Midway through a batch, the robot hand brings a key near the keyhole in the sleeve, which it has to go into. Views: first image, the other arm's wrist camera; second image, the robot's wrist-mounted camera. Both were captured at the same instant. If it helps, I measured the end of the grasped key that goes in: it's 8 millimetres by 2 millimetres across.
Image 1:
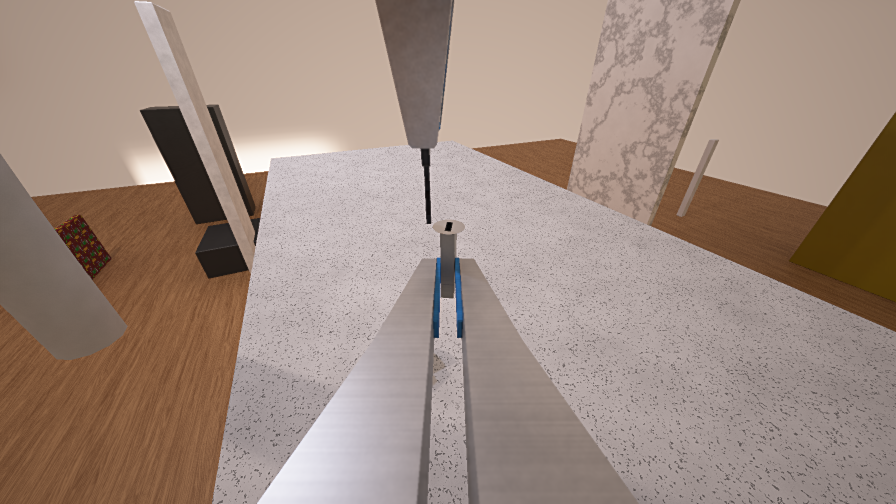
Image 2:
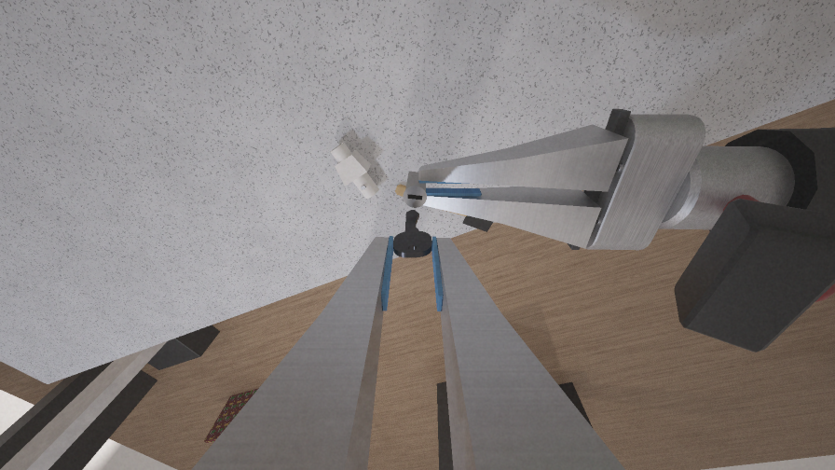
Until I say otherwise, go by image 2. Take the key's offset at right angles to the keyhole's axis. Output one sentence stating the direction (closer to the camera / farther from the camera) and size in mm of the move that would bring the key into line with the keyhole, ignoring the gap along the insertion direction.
Move it 8.6 mm closer to the camera.
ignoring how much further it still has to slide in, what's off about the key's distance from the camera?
it's too far
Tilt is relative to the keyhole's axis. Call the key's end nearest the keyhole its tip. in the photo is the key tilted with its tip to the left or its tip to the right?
left
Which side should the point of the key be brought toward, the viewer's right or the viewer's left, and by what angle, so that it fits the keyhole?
The viewer's right, 2°
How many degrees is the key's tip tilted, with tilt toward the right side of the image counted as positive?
-2°
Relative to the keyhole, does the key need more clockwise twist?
Yes.
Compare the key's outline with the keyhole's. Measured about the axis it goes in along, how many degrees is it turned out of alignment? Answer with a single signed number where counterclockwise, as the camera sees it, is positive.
+9 degrees
